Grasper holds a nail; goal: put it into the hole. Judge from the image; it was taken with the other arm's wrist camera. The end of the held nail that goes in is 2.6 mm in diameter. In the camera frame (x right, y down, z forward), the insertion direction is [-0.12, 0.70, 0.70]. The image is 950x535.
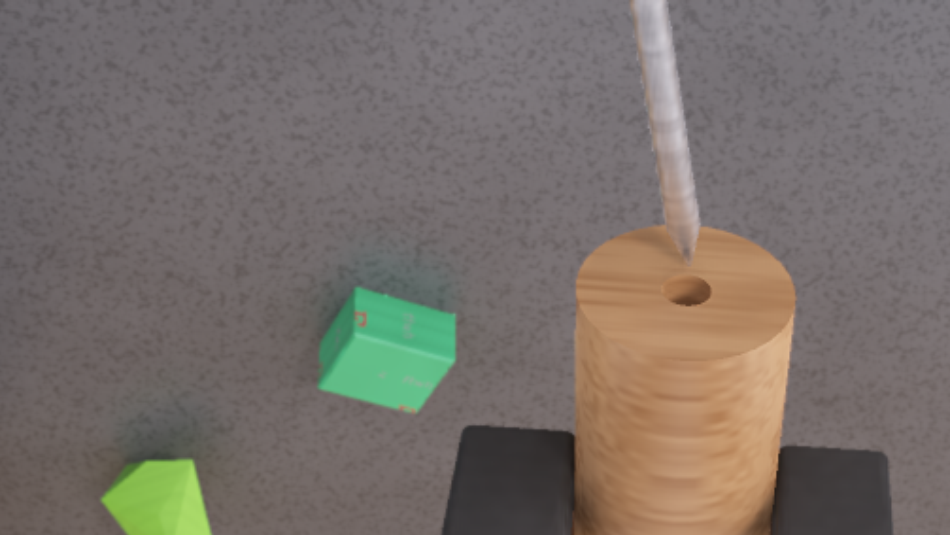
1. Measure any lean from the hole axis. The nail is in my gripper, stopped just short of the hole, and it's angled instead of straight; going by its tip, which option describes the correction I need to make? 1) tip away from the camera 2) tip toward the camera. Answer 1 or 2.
2
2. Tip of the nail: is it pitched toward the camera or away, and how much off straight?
Away, 4°
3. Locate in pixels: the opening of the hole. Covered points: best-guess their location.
(686, 290)
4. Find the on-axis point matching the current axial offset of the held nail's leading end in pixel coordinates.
(686, 288)
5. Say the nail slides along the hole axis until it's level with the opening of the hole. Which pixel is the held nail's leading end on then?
(689, 266)
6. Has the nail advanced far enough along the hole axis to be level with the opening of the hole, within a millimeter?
yes
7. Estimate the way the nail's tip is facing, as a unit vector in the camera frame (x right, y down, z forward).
[0.05, 0.64, 0.76]
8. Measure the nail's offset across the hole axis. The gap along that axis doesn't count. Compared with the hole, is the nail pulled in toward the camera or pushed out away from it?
Pushed out
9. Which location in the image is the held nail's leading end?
(689, 264)
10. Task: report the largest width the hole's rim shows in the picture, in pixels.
50
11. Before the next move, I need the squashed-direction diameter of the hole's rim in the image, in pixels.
31
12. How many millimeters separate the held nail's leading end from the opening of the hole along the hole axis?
0 mm
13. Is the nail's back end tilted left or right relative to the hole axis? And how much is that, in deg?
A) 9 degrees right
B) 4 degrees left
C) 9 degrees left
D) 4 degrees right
C
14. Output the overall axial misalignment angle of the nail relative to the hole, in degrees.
10
